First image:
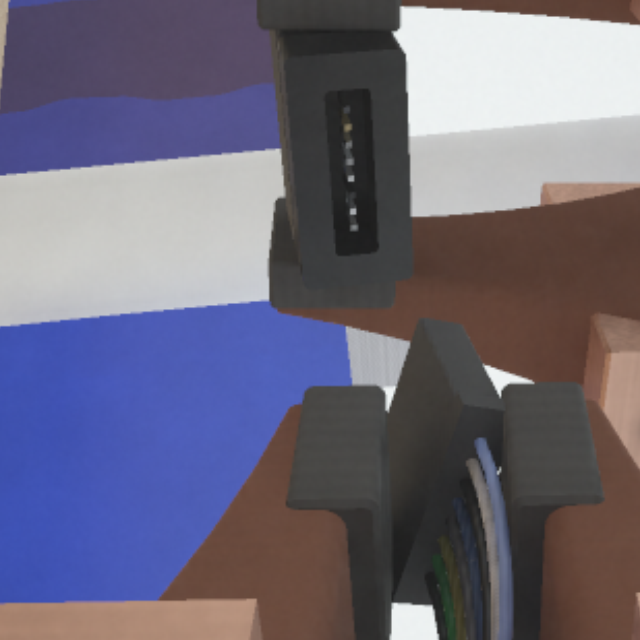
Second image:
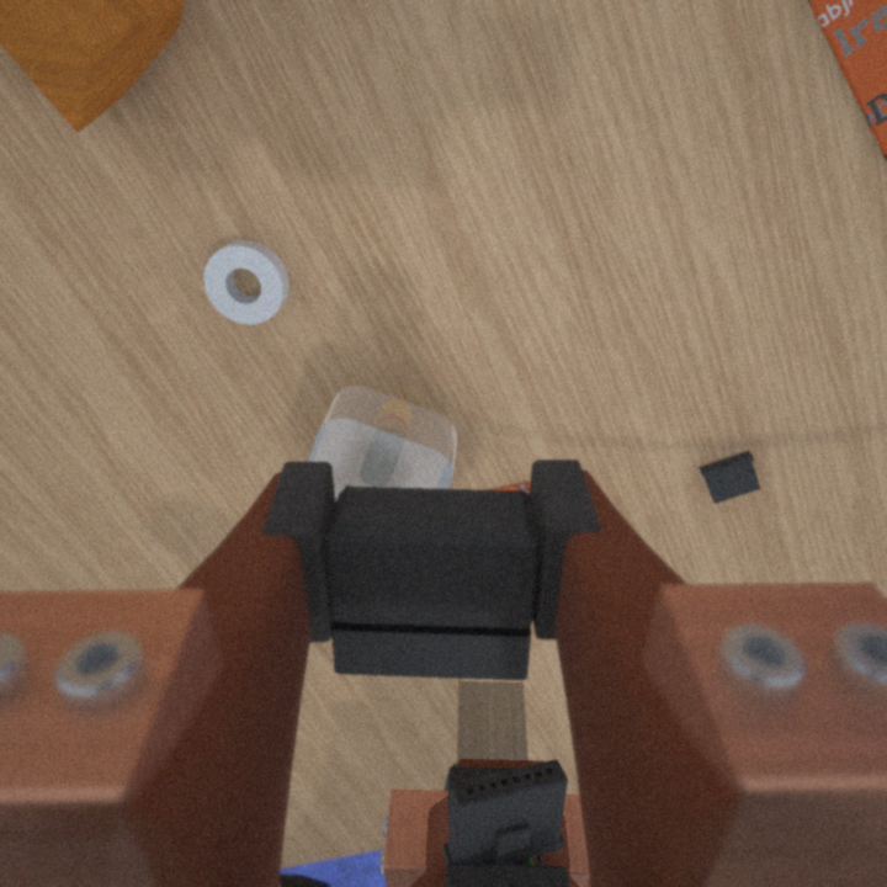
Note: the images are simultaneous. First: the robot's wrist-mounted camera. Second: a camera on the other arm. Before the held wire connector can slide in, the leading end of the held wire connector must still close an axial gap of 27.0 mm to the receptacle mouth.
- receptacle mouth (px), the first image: (352, 175)
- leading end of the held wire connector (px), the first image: (412, 405)
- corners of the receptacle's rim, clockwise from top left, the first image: (323, 91), (370, 87), (379, 252), (336, 257)
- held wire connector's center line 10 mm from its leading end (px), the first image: (435, 464)
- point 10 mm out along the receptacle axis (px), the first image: (366, 212)
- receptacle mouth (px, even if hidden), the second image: (432, 645)
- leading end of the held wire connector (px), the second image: (510, 781)
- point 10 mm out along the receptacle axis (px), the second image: (432, 695)
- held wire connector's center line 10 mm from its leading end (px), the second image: (506, 822)
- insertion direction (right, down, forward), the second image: [0.01, -0.90, -0.43]
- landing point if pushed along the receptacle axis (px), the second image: (519, 654)
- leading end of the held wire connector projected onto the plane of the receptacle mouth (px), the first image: (369, 277)
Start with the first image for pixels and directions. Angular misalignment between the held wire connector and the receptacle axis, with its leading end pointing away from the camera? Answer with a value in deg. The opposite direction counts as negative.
1
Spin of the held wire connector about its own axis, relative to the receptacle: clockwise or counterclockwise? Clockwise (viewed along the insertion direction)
clockwise
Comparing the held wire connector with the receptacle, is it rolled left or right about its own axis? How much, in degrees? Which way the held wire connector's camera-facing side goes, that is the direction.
19° right
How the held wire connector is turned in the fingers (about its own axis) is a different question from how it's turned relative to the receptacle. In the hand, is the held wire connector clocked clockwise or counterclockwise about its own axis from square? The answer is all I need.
clockwise
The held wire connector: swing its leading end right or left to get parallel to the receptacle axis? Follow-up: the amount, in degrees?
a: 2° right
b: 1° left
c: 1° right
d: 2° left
a
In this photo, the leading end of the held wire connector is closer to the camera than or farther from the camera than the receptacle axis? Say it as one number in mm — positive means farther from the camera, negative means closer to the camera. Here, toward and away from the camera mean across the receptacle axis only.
12.7
